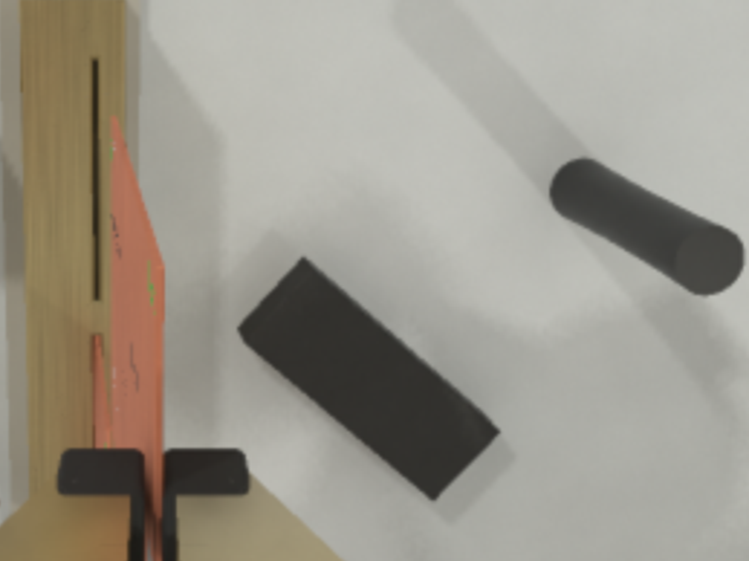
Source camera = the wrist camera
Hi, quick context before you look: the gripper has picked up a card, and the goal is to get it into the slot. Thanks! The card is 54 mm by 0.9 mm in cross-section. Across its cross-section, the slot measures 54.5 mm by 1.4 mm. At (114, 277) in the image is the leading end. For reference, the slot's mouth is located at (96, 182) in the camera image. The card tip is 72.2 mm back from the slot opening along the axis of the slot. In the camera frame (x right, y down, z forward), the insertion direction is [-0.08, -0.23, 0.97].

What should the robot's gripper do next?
It's lined up and straight, so slide it straight in.

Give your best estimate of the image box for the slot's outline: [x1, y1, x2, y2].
[92, 63, 100, 297]

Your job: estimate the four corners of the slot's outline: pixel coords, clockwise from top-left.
(92, 63), (98, 63), (100, 297), (93, 297)

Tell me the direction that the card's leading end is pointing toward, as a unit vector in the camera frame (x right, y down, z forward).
[-0.08, -0.23, 0.97]

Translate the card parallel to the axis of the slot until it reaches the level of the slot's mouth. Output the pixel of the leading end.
(96, 181)

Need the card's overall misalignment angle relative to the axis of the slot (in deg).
0°
